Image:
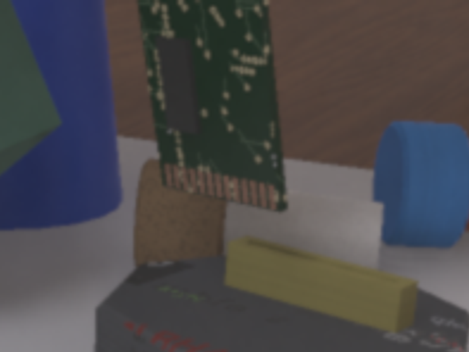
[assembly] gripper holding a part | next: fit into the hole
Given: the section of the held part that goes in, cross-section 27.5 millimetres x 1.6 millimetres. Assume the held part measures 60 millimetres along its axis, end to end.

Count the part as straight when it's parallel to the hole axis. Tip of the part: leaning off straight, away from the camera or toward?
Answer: Away
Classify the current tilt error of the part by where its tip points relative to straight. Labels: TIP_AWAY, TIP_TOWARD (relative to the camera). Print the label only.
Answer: TIP_AWAY
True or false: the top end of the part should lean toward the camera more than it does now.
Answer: False
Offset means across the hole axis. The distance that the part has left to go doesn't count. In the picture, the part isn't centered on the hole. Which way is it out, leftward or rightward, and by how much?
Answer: Leftward, 16.0 mm
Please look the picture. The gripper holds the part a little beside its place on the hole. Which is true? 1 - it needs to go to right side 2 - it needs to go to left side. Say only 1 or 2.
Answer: 1
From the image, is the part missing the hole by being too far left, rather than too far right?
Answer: Yes
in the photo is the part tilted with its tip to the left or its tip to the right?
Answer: right
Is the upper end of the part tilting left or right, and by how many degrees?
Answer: Left, 10.6 degrees
